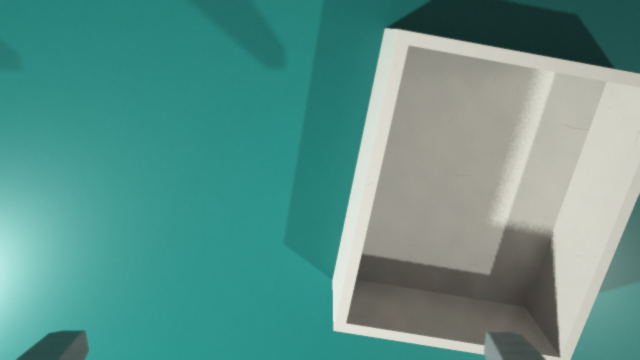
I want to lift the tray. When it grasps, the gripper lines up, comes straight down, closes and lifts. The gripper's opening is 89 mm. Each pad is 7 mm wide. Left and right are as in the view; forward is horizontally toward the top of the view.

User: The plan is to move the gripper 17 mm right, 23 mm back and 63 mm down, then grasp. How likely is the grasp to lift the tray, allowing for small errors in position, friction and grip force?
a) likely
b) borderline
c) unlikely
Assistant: b

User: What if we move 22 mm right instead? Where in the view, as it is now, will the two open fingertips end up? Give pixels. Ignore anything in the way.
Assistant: (184, 340) and (584, 341)

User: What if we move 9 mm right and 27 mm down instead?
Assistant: (165, 278) and (485, 278)

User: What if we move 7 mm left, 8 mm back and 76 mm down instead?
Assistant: (168, 232) and (400, 232)

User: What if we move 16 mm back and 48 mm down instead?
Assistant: (164, 288) and (433, 288)

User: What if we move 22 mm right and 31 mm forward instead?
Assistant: (168, 213) and (610, 212)

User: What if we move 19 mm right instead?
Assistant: (172, 341) and (572, 342)
